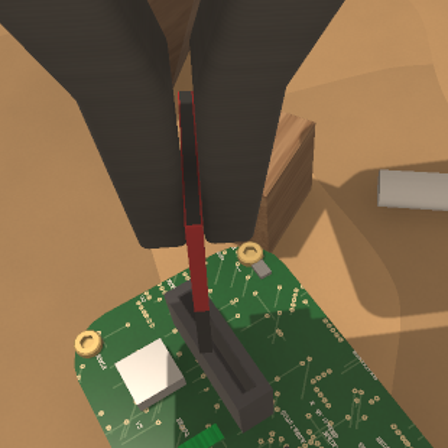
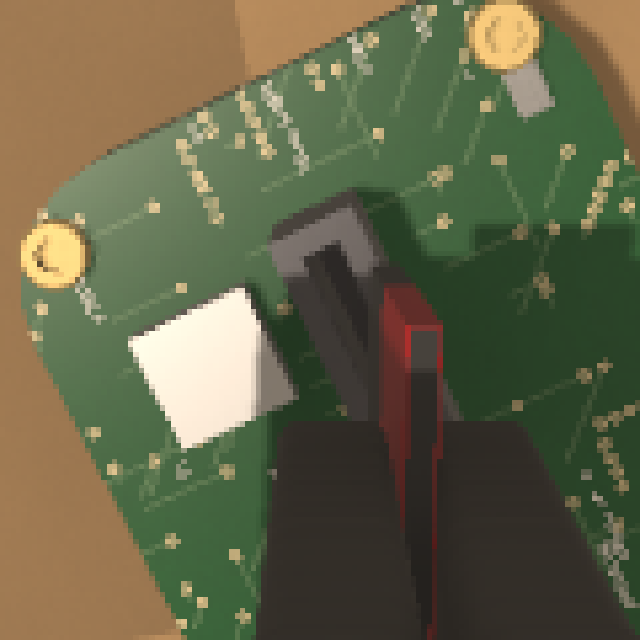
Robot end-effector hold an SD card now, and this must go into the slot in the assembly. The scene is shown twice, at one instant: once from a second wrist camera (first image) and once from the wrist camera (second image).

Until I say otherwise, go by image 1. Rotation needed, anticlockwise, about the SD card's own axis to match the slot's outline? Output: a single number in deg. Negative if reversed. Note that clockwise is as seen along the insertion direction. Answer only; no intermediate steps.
+26.4

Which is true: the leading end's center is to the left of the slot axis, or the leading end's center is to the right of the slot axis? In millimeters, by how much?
left, 0.4 mm

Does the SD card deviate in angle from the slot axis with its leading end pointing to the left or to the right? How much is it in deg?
left, 4.3°

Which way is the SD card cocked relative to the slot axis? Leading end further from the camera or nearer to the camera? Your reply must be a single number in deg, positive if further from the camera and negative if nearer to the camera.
-1.4

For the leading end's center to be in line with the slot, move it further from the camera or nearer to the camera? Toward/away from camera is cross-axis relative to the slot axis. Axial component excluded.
nearer

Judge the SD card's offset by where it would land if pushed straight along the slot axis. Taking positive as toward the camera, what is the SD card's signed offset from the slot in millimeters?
-0.8 mm
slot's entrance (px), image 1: (215, 338)
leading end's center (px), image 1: (201, 290)
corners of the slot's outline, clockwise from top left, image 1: (178, 296), (190, 290), (255, 385), (242, 393)
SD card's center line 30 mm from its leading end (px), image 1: (190, 163)
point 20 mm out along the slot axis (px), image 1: (203, 286)
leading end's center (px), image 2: (380, 426)
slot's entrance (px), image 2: (386, 388)
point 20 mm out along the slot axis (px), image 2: (386, 444)
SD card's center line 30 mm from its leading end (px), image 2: (416, 519)
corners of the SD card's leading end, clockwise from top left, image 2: (370, 263), (399, 263), (391, 584), (363, 584)
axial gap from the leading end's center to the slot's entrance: 17.6 mm
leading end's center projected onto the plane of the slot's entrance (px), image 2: (381, 379)
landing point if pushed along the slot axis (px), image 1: (212, 335)

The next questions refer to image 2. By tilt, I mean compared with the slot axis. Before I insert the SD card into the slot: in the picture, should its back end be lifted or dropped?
Dropped
